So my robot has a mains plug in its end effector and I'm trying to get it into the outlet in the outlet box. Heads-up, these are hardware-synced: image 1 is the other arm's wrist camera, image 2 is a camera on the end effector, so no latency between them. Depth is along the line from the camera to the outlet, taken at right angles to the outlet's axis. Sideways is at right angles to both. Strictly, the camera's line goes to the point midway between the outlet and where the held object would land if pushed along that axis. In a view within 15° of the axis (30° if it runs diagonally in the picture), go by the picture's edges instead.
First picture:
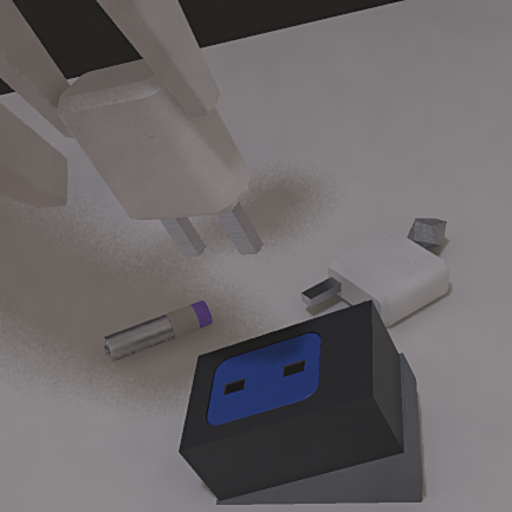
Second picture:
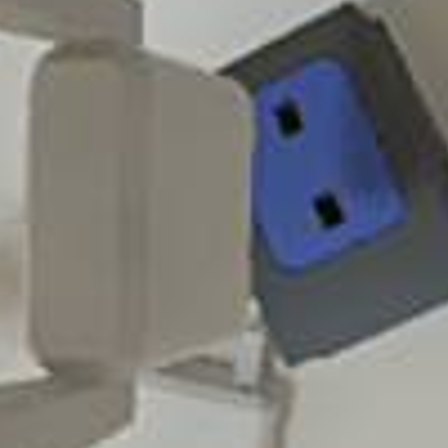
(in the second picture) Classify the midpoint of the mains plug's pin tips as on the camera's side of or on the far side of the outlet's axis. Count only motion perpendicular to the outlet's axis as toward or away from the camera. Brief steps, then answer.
The second picture: tip at x=244, y=213, outlet at x=308, y=163
The first picture: tip at x=223, y=251, outlet at x=263, y=377
Let g be the gap along the axis, d the offset away from the second picture's camera, and s the offset downward in the second picture
s ≈ 10.5 mm
In the second picture it looks 9.0 mm out along the axis: 0.31 g + 0.95 d - 0.07 s = 9.0
In the first picture it looks 36.3 mm out along the axis: 0.81 g - 0.31 d - 0.49 s = 36.3
Solving: g = 49.0 mm, d = -5.7 mm
Answer: Camera's side
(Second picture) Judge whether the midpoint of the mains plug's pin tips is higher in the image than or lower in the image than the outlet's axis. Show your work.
Tip at x=244, y=213, outlet at x=308, y=163
Gap along the axis ≈ 48.9 mm
Pushed straight in, it lands at x=328, y=215
Its miss has a component of 49.0 px down in the image
Scale that way ≈ 4.68 px/mm
Offset = 49.0 / 4.68 = 10.5 mm
Answer: Lower
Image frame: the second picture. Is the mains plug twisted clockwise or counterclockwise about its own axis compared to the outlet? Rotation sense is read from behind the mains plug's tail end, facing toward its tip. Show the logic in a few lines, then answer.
Across its tip, its midline runs from x=242, y=298 to x=246, y=128
Matched to the outlet, that would run from x=278, y=291 to x=212, y=137
So it's rolled about 26° clockwise
Answer: Clockwise
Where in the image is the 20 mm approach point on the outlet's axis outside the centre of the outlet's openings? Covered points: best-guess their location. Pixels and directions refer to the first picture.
x=235, y=334
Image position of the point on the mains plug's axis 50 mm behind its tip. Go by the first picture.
x=126, y=95
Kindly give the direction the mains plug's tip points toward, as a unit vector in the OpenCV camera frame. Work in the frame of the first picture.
[0.40, 0.64, 0.66]
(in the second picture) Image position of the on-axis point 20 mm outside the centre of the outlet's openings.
x=277, y=158
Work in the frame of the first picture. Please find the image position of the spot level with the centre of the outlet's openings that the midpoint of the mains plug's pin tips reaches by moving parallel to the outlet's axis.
x=296, y=368
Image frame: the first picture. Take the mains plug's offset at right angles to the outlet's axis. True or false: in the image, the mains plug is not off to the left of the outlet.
True
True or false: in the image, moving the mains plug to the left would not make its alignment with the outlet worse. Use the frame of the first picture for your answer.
True
